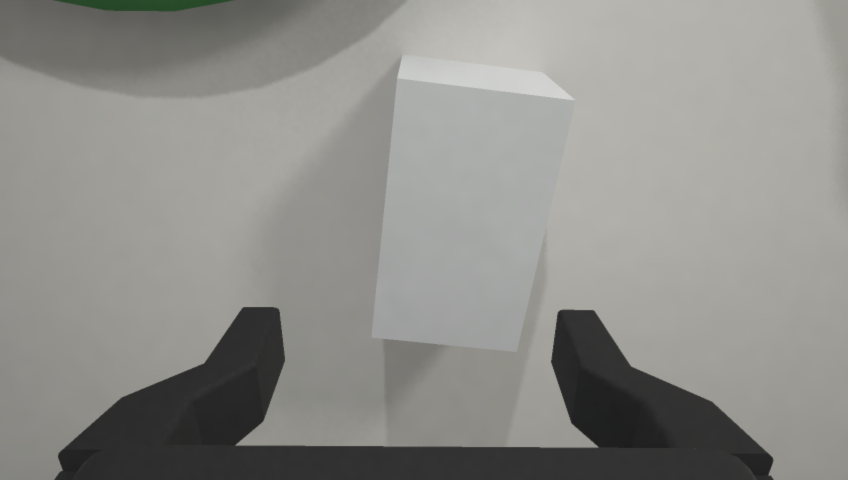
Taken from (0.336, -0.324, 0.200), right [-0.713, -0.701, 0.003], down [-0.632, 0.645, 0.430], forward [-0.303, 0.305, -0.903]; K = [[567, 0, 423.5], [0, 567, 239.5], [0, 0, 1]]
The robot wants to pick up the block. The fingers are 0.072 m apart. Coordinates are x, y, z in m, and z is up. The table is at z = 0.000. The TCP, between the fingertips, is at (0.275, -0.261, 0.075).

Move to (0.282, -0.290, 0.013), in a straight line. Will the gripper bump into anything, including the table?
No.

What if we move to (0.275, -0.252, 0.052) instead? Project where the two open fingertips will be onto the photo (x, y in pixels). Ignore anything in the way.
(281, 308) and (515, 310)

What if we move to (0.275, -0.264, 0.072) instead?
(291, 322) and (558, 324)

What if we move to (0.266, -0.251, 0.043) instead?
(306, 314) and (527, 316)

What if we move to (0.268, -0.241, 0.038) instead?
(286, 319) and (498, 321)

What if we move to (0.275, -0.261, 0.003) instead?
(324, 224) and (514, 226)

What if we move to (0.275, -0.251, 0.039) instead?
(288, 288) and (508, 290)

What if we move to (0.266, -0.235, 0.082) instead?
(244, 426) and (508, 427)

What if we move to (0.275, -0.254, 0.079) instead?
(263, 358) and (538, 360)
